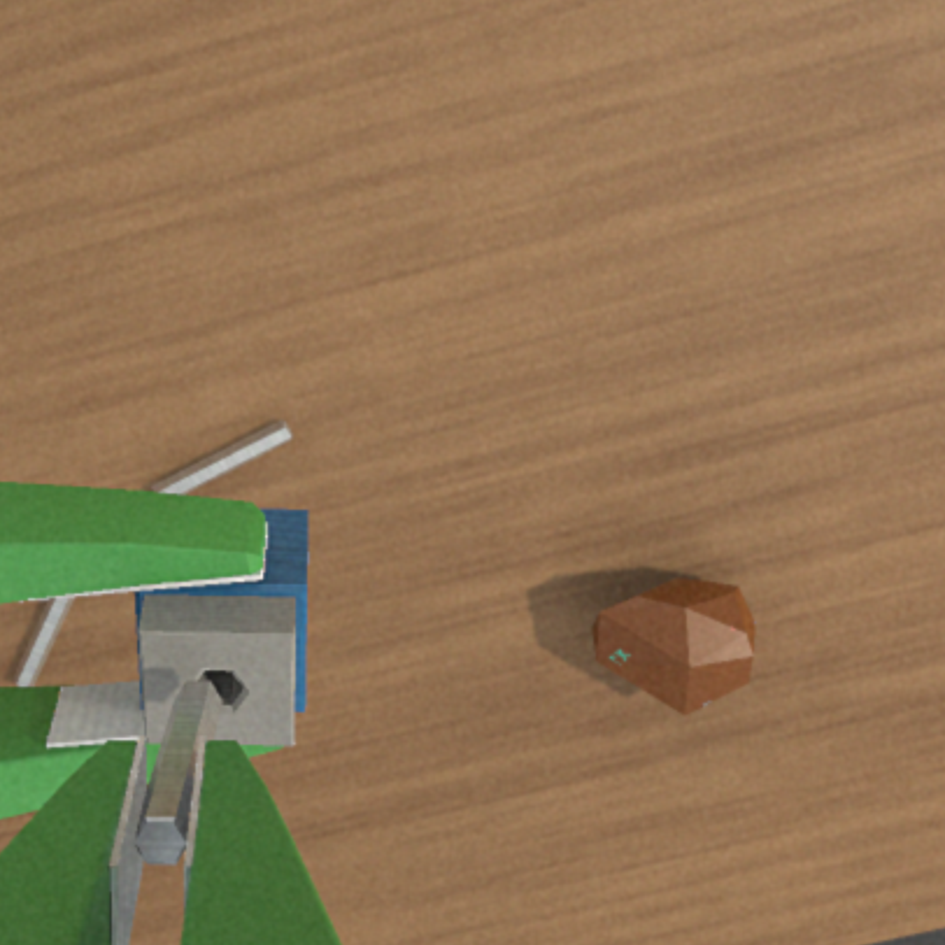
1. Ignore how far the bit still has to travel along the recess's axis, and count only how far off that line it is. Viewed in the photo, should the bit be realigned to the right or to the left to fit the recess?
Right

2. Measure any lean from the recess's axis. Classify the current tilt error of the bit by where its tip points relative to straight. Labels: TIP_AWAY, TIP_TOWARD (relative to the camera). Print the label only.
TIP_AWAY

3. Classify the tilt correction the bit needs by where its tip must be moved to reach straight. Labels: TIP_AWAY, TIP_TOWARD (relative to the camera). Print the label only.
TIP_TOWARD

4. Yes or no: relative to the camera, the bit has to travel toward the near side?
No

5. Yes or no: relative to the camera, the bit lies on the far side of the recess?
No

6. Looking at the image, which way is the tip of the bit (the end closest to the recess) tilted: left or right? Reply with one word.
right

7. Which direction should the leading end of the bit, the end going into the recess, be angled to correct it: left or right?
left

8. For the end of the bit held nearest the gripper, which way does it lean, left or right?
left
